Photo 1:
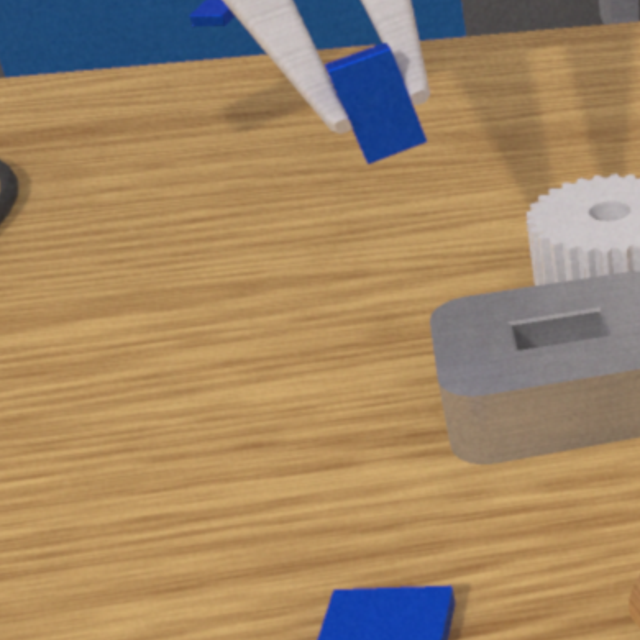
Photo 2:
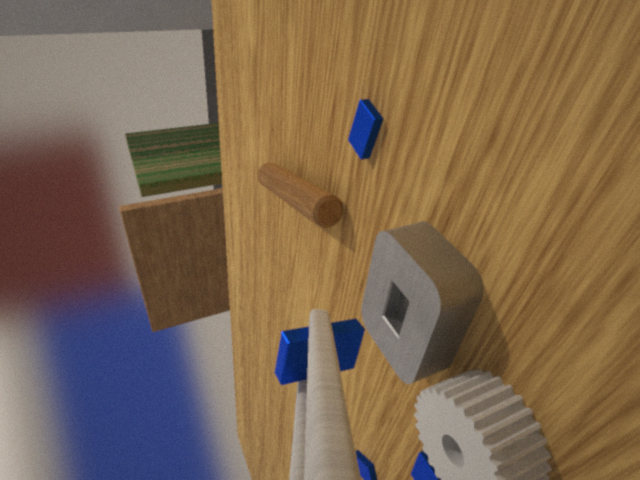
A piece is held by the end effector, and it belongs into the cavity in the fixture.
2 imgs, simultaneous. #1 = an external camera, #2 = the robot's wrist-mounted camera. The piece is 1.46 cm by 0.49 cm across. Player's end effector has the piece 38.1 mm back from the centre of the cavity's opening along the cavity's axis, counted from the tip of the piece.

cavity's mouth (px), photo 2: (394, 309)
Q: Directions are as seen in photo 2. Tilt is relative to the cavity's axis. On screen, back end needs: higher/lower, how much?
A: Lower, 7°
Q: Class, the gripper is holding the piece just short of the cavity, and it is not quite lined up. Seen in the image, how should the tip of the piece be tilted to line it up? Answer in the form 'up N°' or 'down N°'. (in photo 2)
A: up 7°
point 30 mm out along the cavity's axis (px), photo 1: (546, 216)
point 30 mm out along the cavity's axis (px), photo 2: (329, 331)
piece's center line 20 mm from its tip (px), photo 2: (293, 356)
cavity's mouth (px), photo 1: (559, 328)
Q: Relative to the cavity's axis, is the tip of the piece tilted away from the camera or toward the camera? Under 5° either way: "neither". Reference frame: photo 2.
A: away
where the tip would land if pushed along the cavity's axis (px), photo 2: (458, 307)
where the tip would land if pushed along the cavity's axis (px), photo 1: (422, 290)
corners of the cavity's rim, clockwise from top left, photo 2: (391, 281), (408, 301), (397, 336), (382, 316)
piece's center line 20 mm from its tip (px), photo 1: (363, 71)
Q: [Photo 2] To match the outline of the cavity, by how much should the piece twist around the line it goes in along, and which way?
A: Clockwise, 9°.
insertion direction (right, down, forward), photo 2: [0.90, -0.22, 0.38]
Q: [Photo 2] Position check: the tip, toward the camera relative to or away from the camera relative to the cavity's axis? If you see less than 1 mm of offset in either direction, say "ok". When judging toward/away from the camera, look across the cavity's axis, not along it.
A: toward
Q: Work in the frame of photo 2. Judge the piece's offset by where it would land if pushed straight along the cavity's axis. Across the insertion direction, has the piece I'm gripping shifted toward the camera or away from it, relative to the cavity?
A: It has shifted toward the camera.
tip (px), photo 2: (356, 343)
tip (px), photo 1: (396, 150)
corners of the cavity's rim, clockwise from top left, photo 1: (511, 322), (599, 309), (608, 334), (517, 349)
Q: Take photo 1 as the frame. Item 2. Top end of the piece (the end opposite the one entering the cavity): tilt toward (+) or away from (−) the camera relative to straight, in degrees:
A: 2°
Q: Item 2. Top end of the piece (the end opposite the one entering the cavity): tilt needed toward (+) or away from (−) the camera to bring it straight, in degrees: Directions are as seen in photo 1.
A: -2°
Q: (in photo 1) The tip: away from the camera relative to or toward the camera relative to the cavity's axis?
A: away
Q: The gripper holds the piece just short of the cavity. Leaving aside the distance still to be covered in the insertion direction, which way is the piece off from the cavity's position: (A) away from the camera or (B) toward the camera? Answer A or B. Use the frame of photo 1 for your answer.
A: A
